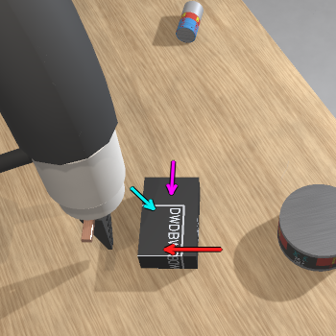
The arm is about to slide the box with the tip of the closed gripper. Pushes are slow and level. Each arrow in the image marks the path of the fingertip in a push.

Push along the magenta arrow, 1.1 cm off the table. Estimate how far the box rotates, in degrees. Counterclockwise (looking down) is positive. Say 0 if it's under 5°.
0
